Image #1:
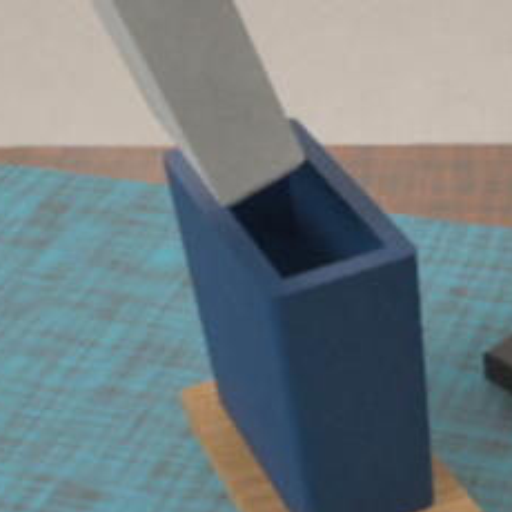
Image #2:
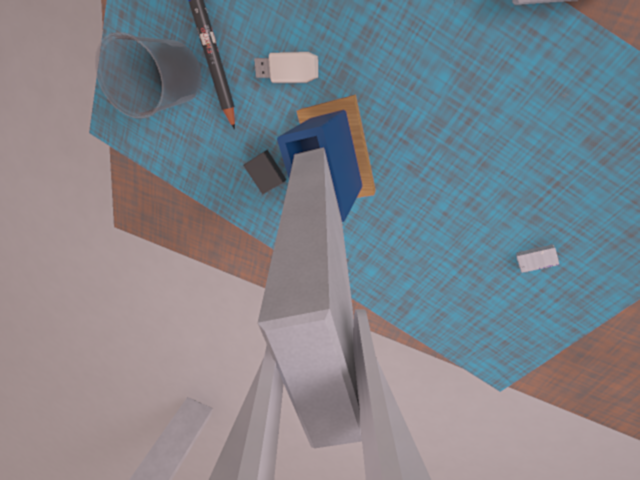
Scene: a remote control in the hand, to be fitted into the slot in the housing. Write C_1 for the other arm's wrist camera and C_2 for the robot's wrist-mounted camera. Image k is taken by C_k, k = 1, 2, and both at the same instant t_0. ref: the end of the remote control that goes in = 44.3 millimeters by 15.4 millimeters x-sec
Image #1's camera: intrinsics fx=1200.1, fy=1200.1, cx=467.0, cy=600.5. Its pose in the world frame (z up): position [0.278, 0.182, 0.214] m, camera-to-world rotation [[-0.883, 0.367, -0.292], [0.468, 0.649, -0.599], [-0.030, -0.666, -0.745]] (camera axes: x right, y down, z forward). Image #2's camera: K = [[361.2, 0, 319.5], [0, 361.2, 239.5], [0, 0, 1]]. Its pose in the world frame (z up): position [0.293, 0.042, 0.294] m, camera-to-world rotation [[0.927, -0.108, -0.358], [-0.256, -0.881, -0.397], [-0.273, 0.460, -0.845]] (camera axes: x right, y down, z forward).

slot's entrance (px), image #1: [282, 199]
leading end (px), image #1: [226, 139]
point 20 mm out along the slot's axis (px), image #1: [264, 89]
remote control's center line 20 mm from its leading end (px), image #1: [170, 29]
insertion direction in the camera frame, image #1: [0.03, 0.67, 0.75]
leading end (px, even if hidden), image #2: [319, 189]
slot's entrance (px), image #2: [312, 180]
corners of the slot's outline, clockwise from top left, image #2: [285, 142], [316, 135], [337, 216], [308, 220]
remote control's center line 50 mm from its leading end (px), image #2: [319, 232]
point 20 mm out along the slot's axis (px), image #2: [301, 192]
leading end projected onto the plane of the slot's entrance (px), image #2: [325, 182]
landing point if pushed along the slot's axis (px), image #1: [238, 203]
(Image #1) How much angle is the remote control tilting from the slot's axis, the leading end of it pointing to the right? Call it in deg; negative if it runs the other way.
+15.8
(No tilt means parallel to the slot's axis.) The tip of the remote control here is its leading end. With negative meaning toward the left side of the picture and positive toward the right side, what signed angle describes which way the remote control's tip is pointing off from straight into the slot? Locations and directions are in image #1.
+15.8°
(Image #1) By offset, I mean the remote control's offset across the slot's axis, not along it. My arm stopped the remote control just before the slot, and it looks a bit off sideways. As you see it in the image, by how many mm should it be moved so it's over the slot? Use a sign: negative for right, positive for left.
-7.9 mm
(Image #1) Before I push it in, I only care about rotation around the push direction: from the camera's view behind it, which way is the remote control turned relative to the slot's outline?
Clockwise
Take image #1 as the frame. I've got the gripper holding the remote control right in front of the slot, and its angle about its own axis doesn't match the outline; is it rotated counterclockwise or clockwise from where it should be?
It's rotated 1.6° clockwise from where it should be.
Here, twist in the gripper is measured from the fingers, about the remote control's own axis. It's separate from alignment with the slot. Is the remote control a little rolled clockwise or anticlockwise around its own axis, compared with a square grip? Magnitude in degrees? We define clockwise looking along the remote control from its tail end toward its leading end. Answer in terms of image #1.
anticlockwise, 13.9°
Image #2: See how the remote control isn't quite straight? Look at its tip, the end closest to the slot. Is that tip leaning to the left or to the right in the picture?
Left
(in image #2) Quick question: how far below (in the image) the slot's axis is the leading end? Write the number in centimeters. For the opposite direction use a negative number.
+0.05
